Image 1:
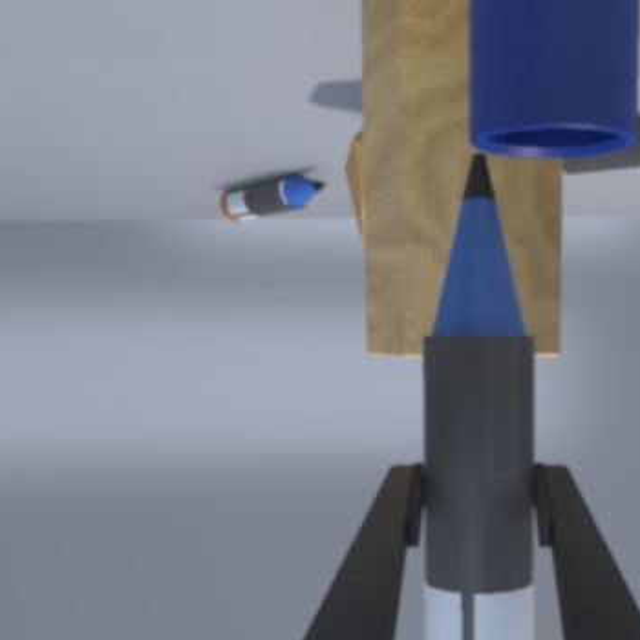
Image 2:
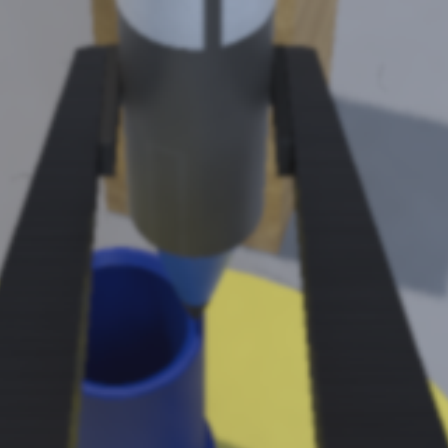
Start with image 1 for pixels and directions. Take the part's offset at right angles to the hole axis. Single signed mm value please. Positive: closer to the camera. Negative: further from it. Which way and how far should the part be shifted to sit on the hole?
-0.9
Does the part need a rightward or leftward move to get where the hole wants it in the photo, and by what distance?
Rightward, 11.8 mm
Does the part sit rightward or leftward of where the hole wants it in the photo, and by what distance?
Leftward, 11.8 mm
